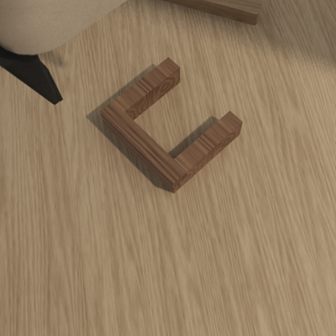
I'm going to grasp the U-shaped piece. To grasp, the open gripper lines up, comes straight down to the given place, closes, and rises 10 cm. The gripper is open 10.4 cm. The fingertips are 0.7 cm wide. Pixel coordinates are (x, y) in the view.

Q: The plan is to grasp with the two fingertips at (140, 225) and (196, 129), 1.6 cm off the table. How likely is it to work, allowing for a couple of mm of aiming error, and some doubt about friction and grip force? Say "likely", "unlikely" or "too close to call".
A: likely
